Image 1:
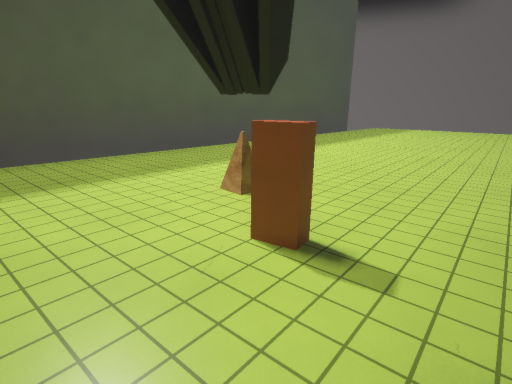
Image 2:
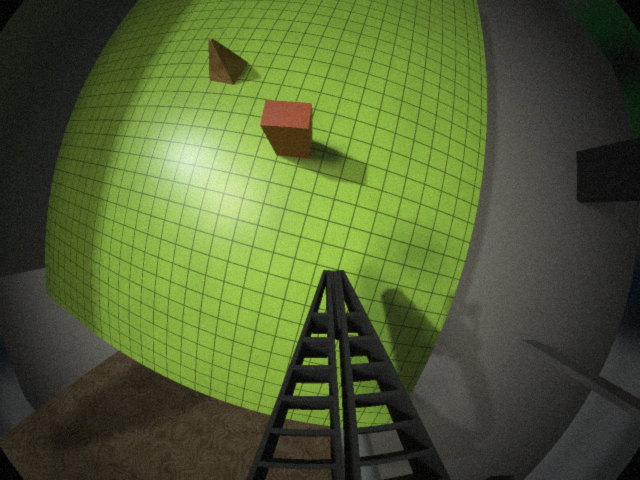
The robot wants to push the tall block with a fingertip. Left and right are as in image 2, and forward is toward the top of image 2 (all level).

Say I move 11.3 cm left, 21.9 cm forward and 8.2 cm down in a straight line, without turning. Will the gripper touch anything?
Yes.
